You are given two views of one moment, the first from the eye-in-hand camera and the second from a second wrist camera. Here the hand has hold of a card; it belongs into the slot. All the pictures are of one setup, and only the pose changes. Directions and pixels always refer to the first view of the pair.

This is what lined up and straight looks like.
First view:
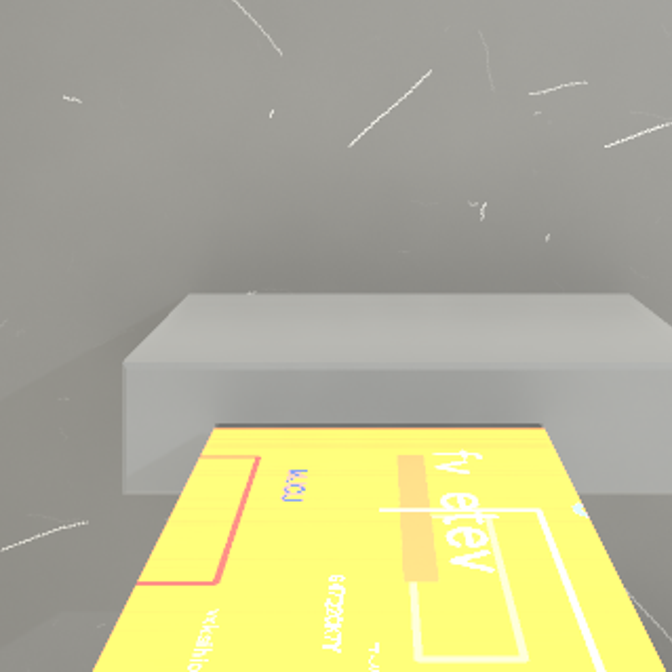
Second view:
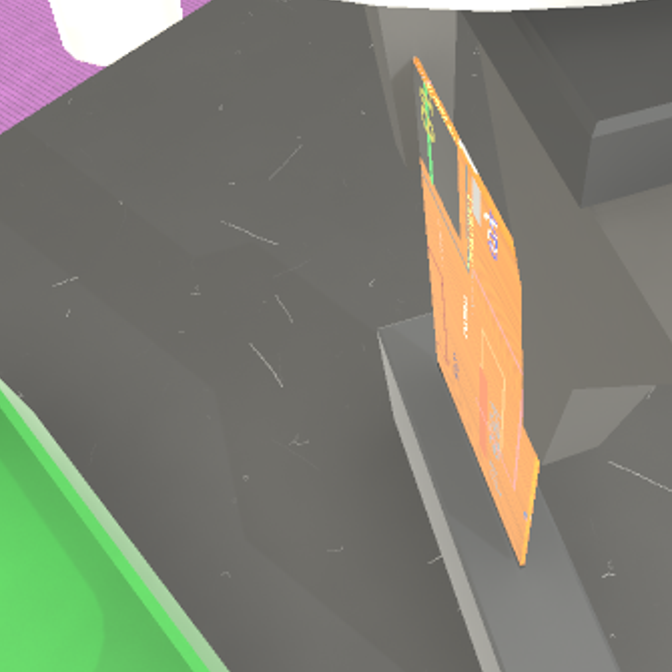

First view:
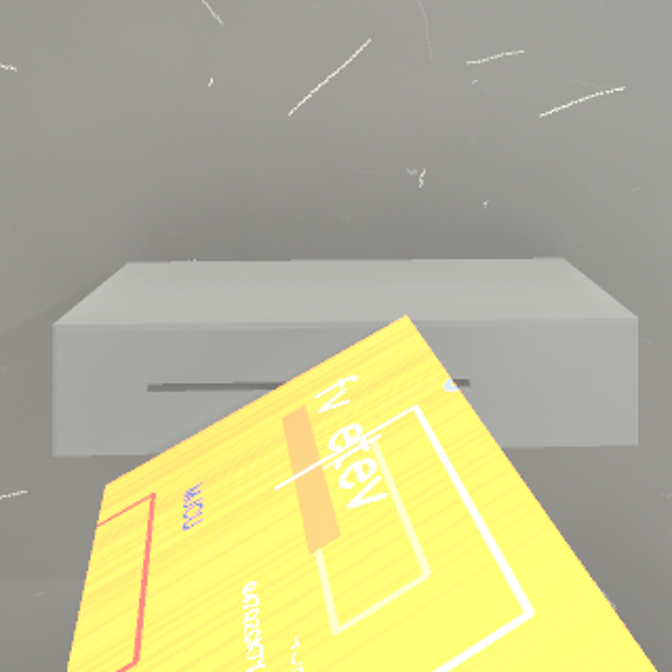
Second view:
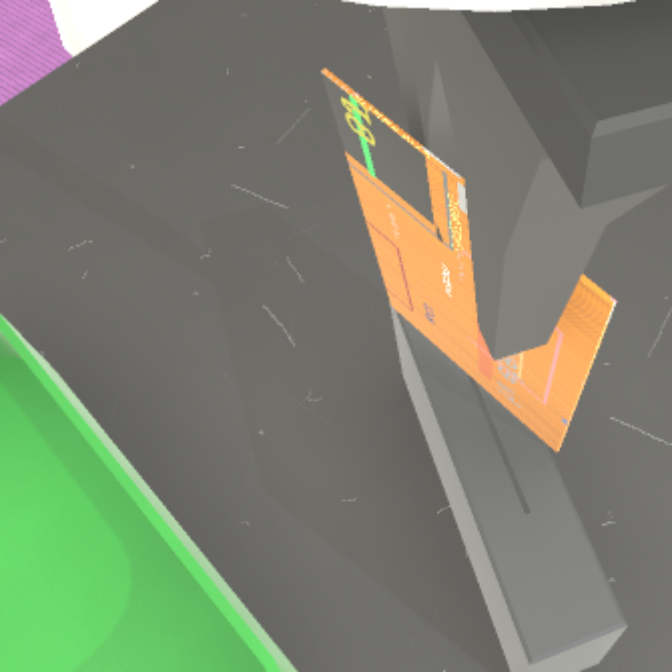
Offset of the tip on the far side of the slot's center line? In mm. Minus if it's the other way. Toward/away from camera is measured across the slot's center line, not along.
+1.8

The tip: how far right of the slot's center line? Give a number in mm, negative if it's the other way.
-7.3

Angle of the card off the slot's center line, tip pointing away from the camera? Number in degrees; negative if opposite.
-2

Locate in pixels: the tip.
[261, 399]

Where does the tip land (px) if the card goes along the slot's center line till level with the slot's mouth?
[264, 388]

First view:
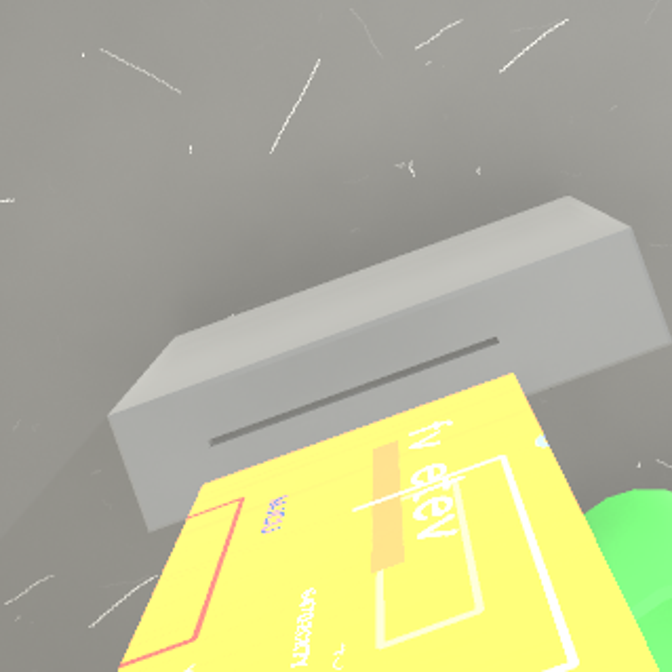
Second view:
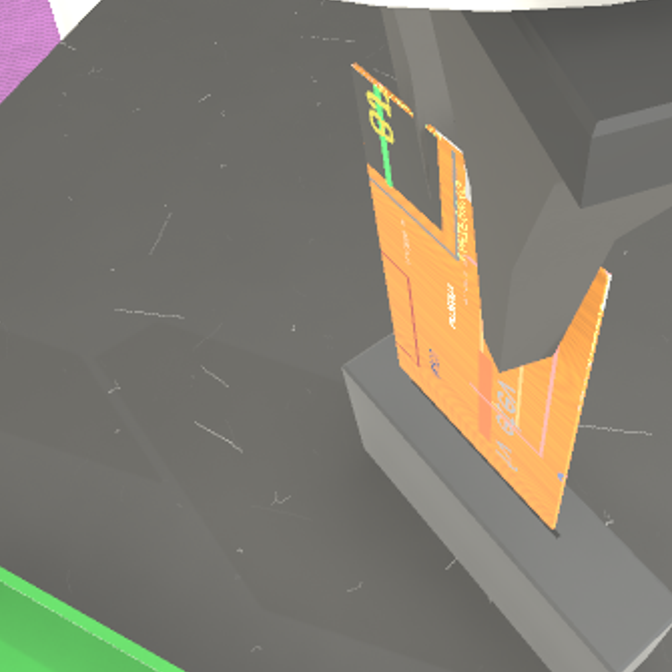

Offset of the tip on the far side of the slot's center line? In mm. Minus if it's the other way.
+2.5

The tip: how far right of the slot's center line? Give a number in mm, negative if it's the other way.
+1.4

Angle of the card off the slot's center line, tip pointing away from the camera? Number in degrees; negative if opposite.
0

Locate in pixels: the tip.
[359, 430]

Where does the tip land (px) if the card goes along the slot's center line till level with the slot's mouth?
[360, 406]
